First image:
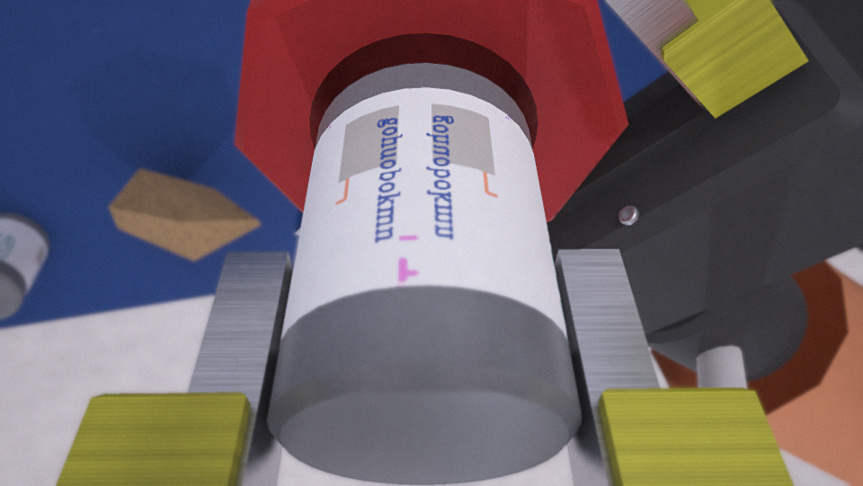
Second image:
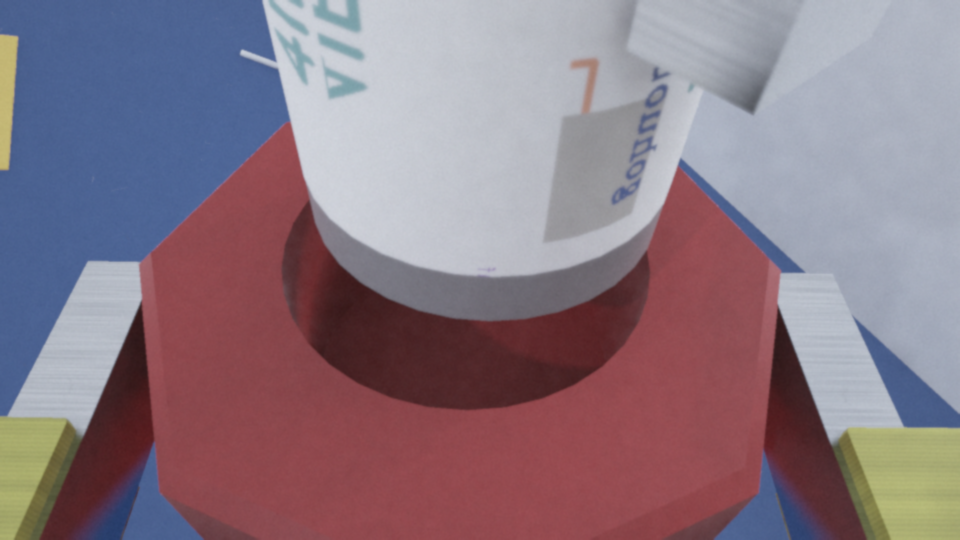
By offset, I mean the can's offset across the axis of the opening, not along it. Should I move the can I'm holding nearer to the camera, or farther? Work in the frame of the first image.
I should move it farther.
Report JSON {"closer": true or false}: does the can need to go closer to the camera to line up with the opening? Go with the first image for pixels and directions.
{"closer": false}
